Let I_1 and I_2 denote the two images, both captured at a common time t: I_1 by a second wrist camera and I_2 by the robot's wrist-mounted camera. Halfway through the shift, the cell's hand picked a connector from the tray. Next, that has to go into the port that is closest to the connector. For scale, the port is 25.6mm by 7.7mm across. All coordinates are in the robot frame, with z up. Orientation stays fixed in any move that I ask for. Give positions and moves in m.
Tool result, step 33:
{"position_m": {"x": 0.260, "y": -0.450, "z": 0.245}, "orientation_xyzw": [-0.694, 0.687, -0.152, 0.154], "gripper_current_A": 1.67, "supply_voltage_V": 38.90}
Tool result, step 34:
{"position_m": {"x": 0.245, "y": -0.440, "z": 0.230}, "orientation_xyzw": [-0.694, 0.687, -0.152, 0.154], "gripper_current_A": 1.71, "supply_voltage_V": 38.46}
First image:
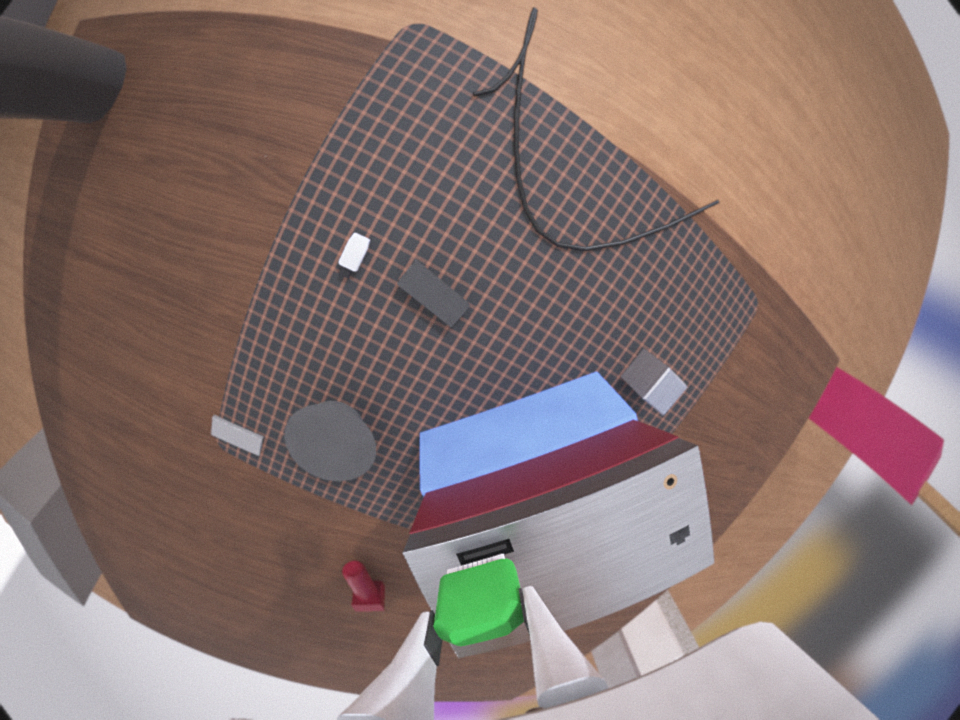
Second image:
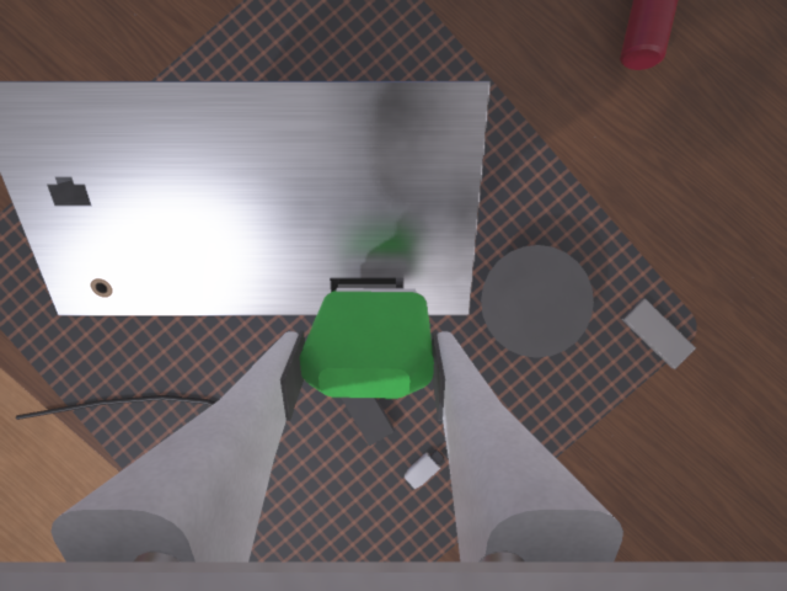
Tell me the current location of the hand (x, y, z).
{"x": 0.245, "y": -0.440, "z": 0.230}

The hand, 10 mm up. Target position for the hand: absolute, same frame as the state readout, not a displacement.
{"x": 0.245, "y": -0.440, "z": 0.240}

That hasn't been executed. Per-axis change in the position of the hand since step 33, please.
{"x": -0.015, "y": 0.010, "z": -0.015}
